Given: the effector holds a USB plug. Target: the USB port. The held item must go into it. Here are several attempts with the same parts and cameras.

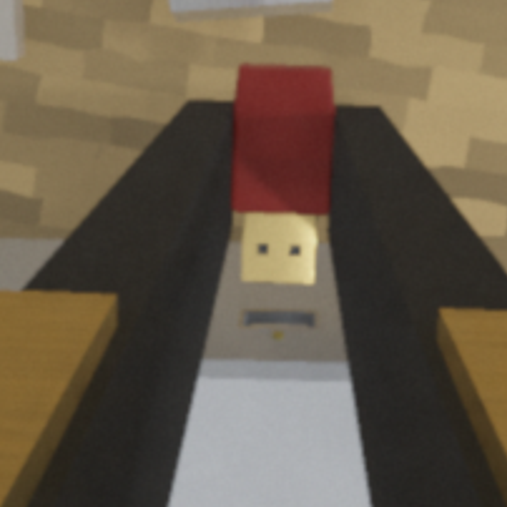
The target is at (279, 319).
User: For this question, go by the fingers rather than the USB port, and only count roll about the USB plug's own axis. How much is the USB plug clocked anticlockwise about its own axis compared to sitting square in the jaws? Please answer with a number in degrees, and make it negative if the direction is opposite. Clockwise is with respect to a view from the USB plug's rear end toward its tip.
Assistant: 0
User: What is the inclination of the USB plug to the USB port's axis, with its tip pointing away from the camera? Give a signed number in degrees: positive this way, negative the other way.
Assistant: -5
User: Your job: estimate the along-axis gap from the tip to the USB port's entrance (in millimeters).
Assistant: 9.4 mm

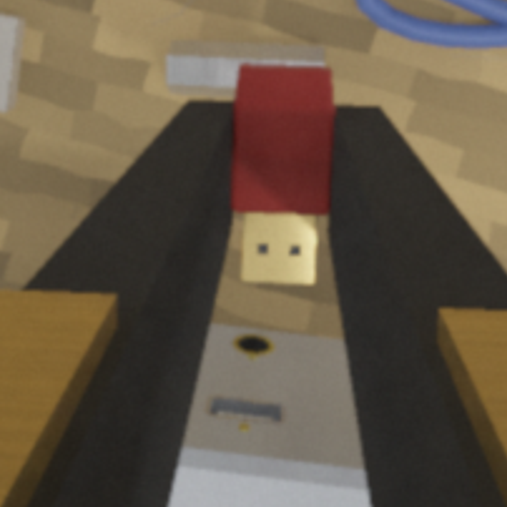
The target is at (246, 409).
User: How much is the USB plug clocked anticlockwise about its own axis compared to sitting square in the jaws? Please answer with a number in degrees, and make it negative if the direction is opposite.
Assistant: 0
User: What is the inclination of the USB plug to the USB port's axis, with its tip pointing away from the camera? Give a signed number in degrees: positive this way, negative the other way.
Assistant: 0
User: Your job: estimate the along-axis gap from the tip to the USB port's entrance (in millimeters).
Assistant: 25.7 mm

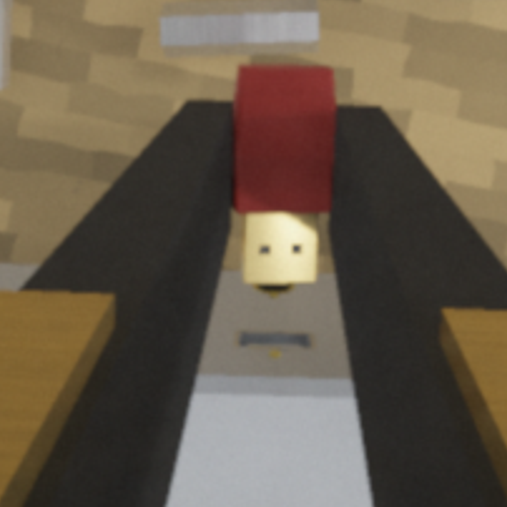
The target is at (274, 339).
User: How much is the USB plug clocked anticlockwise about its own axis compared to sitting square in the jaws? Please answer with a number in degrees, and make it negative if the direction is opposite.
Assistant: 9
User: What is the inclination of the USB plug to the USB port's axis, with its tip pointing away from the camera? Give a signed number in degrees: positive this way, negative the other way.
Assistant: -1
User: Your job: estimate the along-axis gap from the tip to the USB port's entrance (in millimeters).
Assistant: 12.9 mm

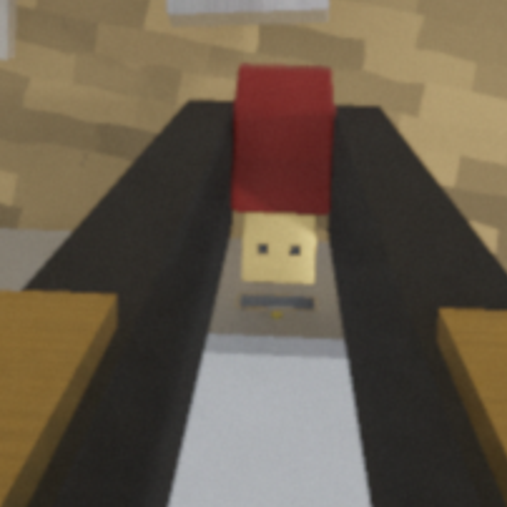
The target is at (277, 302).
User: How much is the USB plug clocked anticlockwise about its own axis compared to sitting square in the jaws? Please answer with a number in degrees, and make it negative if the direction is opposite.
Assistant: 0
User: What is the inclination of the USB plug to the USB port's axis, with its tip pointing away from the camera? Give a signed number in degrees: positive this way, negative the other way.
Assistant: 0
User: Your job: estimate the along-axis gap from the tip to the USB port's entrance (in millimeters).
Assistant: 4.2 mm

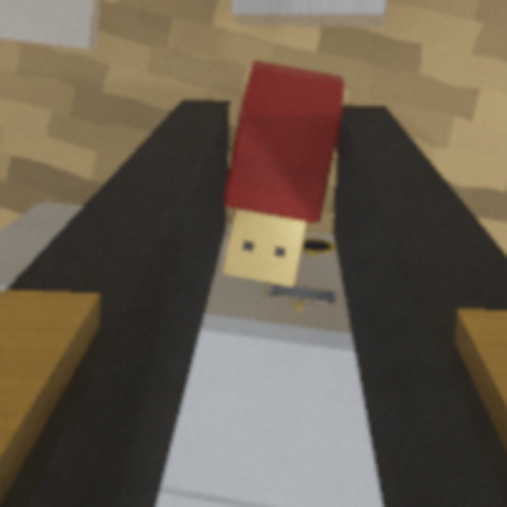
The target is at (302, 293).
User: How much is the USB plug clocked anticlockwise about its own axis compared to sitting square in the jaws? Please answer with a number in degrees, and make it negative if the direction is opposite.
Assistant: 0
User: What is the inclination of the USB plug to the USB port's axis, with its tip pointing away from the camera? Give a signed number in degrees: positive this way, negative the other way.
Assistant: 1
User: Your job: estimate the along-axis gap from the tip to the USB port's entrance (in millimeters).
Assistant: 8.1 mm
